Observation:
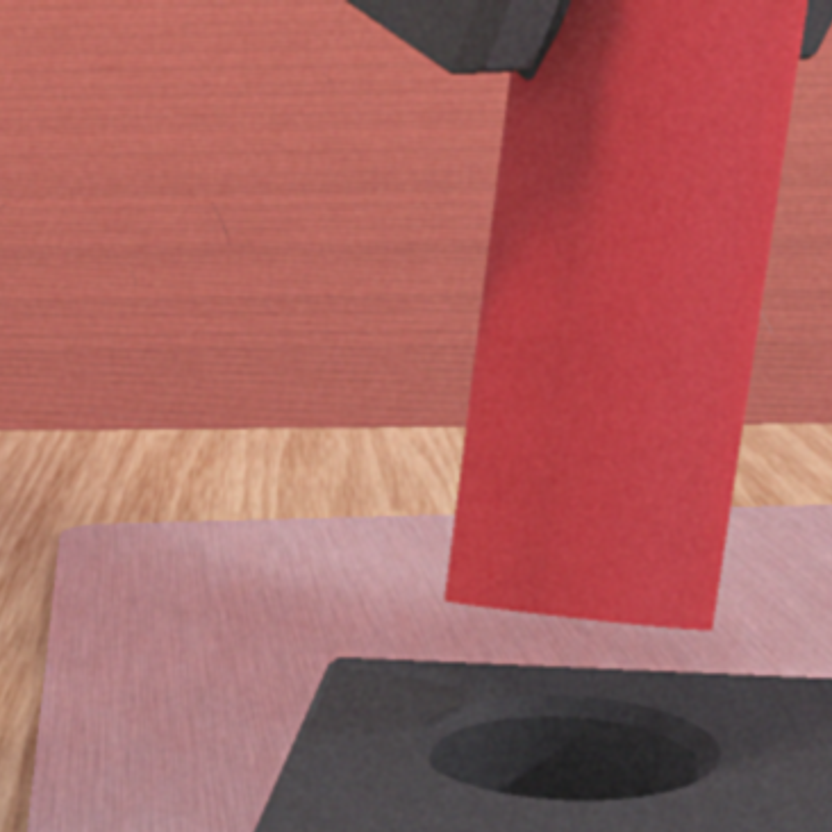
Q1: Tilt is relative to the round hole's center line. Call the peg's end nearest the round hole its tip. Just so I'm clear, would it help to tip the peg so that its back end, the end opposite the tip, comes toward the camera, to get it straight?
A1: Yes
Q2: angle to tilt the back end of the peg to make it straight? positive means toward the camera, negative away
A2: +15°
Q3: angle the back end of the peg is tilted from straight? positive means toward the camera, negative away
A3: -15°
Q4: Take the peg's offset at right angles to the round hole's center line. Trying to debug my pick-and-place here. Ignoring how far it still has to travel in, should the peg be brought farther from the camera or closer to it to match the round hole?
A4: Closer
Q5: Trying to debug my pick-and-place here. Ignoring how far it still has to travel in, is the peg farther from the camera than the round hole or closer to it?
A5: Farther
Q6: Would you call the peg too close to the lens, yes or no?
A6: No
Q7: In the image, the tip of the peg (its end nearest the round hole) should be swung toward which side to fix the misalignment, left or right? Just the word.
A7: right
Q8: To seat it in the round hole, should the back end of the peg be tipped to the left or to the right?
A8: left
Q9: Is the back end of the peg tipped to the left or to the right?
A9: right
